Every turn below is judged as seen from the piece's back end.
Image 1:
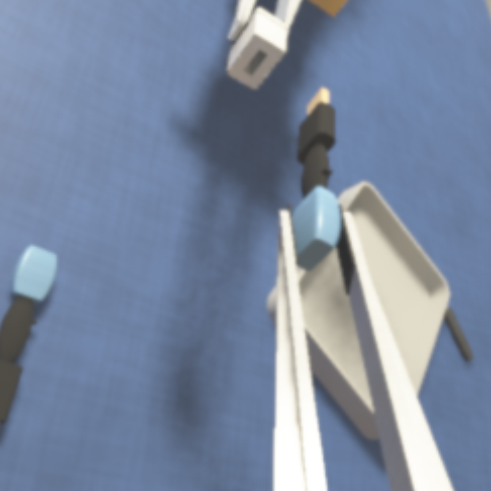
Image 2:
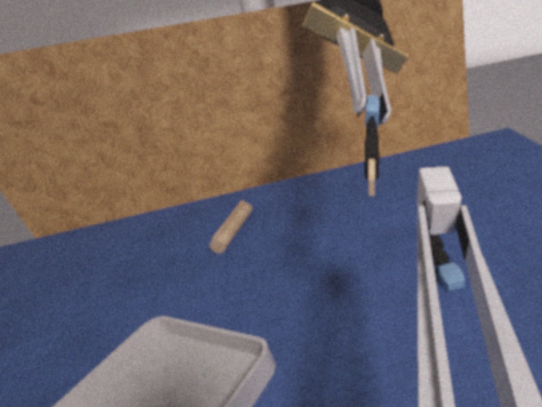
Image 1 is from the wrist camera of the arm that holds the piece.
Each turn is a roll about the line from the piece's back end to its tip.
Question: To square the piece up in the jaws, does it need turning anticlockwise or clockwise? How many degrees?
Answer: 29 deg anticlockwise
